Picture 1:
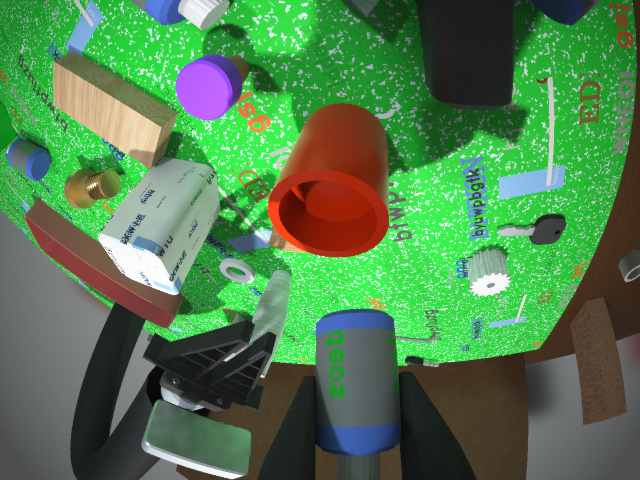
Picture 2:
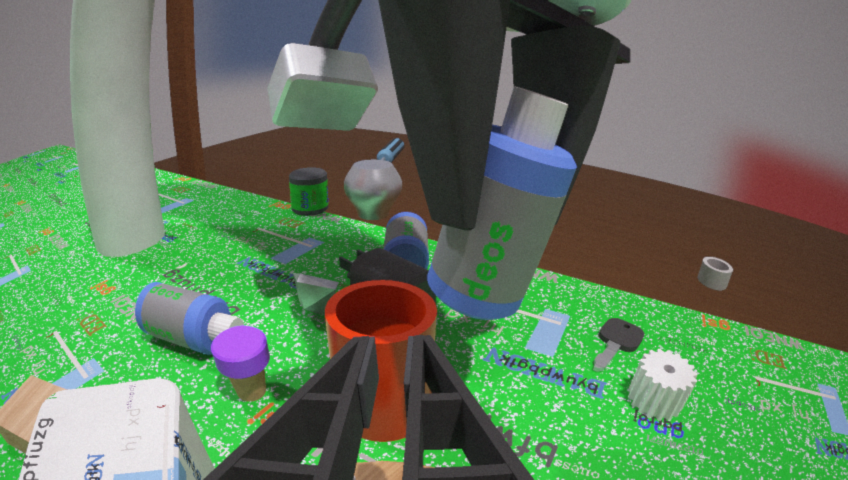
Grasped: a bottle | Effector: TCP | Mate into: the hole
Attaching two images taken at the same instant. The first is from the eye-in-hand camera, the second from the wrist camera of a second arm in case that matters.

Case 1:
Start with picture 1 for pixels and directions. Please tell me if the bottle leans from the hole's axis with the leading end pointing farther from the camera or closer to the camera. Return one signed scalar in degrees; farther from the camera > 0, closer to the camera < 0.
-8
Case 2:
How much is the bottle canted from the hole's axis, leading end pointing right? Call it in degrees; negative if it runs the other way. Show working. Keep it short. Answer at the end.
Leading end at (354, 318)
50 mm back along its center line: (358, 454)
If it were straight, that would be at (333, 456)
The difference has a component of 26.8 px right
At about 3.08 px/mm, that's 26.8 / 3.08 = 8.7 mm
Its back end leans asin(8.7 / 50) = 10° that way, so its leading end points left
=> -10
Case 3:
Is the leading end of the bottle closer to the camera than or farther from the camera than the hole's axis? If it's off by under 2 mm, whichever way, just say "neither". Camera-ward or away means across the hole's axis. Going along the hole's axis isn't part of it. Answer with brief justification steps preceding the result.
Picture 1: leading end at (354, 318), hole at (326, 220)
Picture 2: leading end at (472, 294), hole at (380, 308)
Let g be the gap along the axis, d the offset away from picture 1's camera, and s the offset to the right in picture 1
s ≈ 14.5 mm
In picture 1 it looks 32.8 mm out along the axis: 0.73 g + 0.68 d - 0.08 s = 32.8
In picture 2 it looks 3.6 mm out along the axis: 0.83 g - 0.5 d + 0.26 s = 3.6
Solving: g = 18.1 mm, d = 30.5 mm
=> farther
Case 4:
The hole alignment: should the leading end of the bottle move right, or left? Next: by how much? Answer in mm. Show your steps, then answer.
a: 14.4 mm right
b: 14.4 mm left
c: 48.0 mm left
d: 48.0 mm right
Leading end at (354, 318), hole at (326, 220)
Gap along the axis ≈ 18.1 mm
Pushed straight in, it lands at (359, 277)
Its miss has a component of 40.3 px right
Scale that way ≈ 2.79 px/mm
Offset = 40.3 / 2.79 = 14.4 mm
=> b
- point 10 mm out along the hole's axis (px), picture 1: (321, 244)
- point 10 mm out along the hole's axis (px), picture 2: (380, 284)
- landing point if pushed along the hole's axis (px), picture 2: (467, 342)
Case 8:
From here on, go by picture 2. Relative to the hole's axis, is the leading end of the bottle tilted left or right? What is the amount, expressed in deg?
left, 13°
